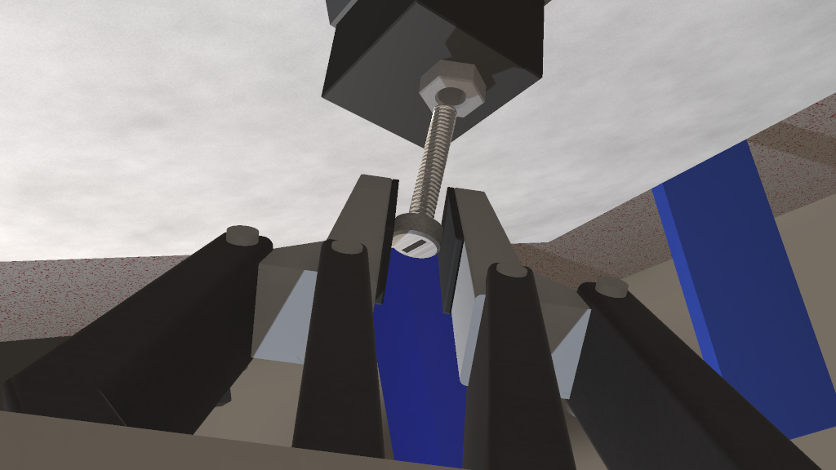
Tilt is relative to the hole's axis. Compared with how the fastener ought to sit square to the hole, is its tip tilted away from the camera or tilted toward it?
Away from the camera
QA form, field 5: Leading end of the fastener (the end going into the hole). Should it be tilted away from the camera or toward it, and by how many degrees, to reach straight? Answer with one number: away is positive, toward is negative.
-2°
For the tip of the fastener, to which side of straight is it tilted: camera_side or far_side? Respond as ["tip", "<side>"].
["tip", "far_side"]
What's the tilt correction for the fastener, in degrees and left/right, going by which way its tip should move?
6° left
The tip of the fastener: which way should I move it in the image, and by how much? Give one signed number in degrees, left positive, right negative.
6°
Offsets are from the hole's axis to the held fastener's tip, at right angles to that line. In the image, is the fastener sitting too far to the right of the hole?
No
